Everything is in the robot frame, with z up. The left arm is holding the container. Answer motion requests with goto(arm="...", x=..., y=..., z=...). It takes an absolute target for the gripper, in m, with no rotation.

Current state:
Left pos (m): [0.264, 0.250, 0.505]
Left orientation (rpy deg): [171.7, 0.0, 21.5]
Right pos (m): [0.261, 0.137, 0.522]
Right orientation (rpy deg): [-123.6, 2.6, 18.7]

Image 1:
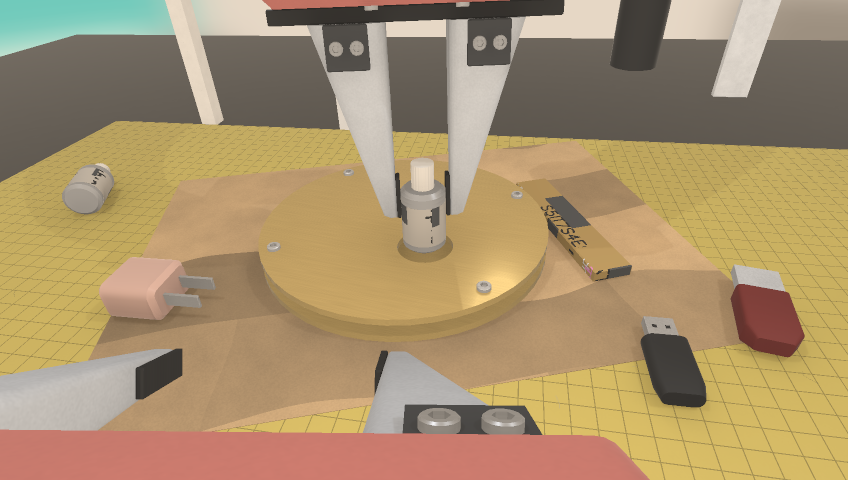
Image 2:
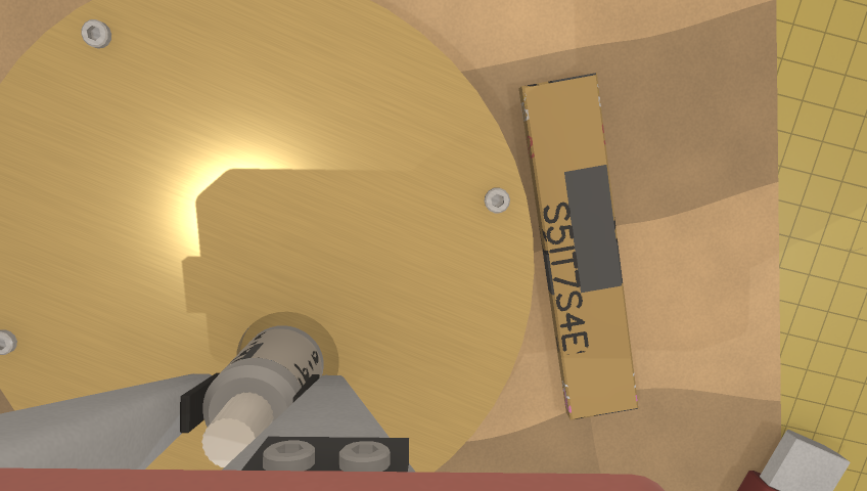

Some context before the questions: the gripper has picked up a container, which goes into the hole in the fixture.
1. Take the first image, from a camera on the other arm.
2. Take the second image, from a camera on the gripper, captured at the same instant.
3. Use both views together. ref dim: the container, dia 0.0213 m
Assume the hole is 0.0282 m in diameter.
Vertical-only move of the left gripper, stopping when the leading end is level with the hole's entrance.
goto(arm="left", x=0.264, y=0.250, z=0.504)
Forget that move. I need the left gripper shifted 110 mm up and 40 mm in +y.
goto(arm="left", x=0.264, y=0.290, z=0.615)
